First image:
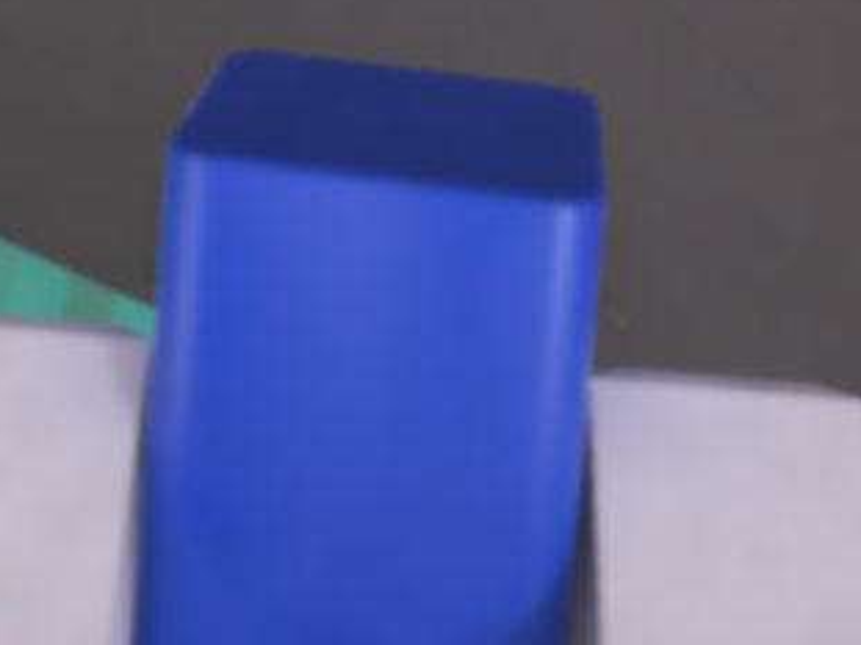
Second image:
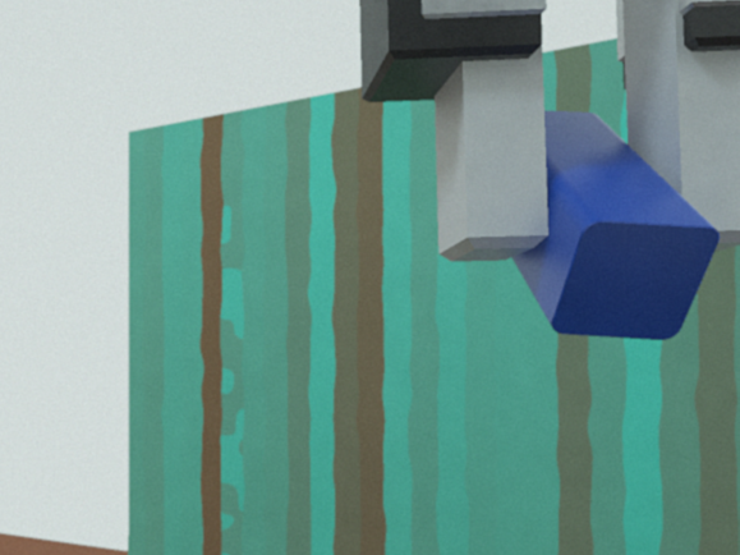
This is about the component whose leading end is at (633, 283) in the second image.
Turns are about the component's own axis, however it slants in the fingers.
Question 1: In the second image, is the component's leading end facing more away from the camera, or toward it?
Toward
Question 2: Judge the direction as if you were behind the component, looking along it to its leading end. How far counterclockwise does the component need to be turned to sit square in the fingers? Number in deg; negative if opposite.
-4
